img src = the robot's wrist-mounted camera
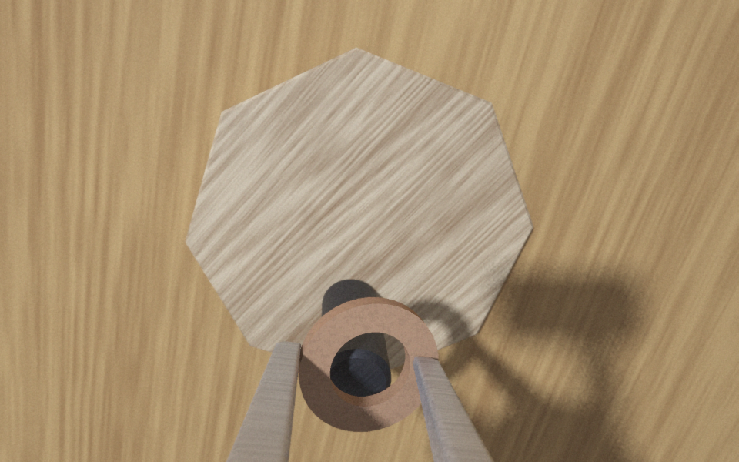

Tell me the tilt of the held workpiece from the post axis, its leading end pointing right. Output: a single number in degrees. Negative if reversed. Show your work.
Leading end at (366, 361)
10 mm back along its center line: (374, 379)
If it were straight, that would be at (369, 382)
The difference has a component of 5.9 px right
At about 3.64 px/mm, that's 5.9 / 3.64 = 1.6 mm
Its rear end leans asin(1.6 / 10) = 9° that way, so its leading end points left
=> -9

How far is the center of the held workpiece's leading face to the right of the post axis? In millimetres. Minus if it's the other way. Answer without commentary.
+4.0

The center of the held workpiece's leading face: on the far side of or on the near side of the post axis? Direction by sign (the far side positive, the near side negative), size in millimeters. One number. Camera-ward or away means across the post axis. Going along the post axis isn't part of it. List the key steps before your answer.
Leading end at (366, 361), post at (355, 383)
Gap along the axis ≈ 5.5 mm
Pushed straight on, it lands at (365, 350)
Its miss has a component of 32.4 px to the near side
Scale that way ≈ 2.72 px/mm
Offset = 32.4 / 2.72 = 11.9 mm
=> -11.9

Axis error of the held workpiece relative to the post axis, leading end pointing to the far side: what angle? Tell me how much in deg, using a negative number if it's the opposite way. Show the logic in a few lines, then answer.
Leading end at (366, 361)
10 mm back along its center line: (374, 379)
If it were straight, that would be at (369, 382)
The difference has a component of 2.3 px to the near side
At about 3.02 px/mm, that's 2.3 / 3.02 = 0.8 mm
Its rear end leans asin(0.8 / 10) = 5° that way, so its leading end points to the far side
=> +5

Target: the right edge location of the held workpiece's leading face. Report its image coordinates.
(432, 349)

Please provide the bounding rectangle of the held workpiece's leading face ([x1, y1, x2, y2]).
[297, 296, 431, 421]

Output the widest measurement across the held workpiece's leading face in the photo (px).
139

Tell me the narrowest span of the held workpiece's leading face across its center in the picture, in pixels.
120

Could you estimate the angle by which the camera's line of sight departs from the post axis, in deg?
38

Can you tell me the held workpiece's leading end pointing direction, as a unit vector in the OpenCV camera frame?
[-0.21, -0.25, 0.94]

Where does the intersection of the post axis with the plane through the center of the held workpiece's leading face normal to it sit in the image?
(356, 395)

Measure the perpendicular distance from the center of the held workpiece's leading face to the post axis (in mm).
12.6
